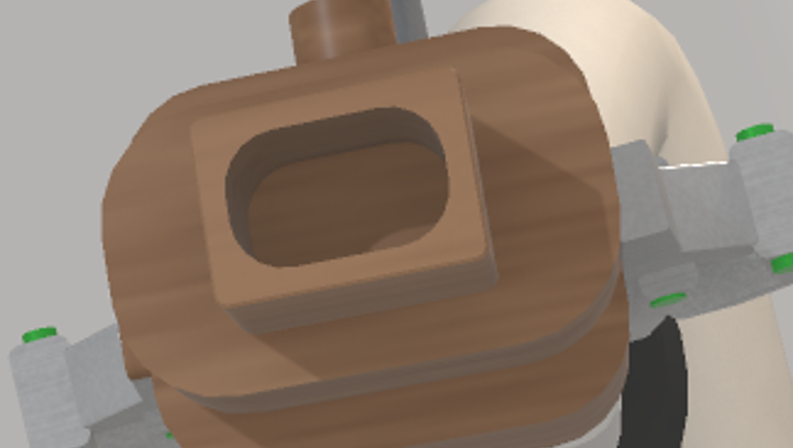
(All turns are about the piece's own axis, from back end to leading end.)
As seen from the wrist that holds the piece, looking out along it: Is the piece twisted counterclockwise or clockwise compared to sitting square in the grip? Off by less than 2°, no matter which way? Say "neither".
Counterclockwise
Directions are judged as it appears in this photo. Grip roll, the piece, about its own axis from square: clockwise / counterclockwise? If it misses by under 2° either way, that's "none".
Clockwise
